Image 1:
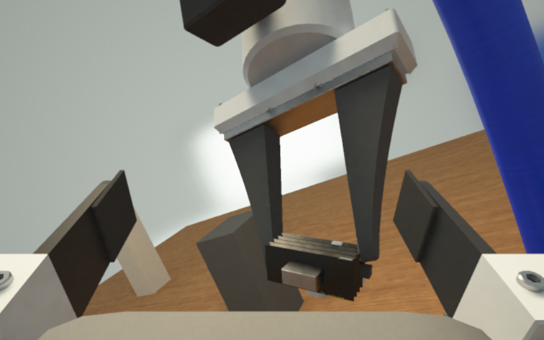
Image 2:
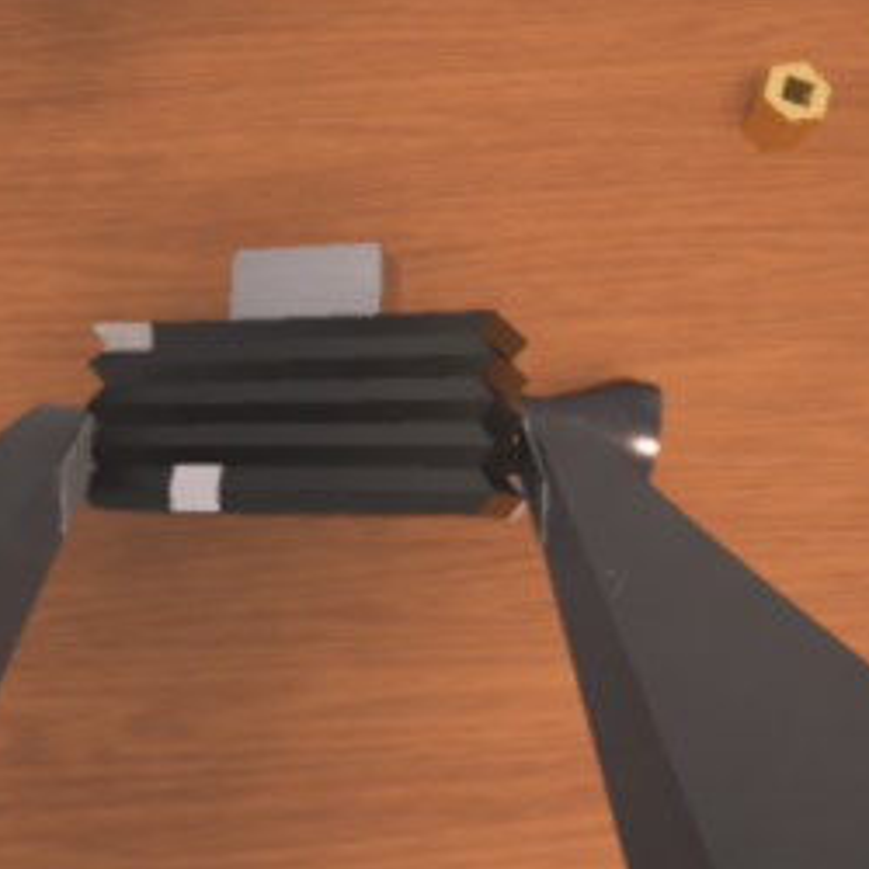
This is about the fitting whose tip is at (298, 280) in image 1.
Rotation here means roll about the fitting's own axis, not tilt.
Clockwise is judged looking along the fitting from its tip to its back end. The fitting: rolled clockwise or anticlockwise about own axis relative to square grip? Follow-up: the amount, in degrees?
Clockwise, 19.1°
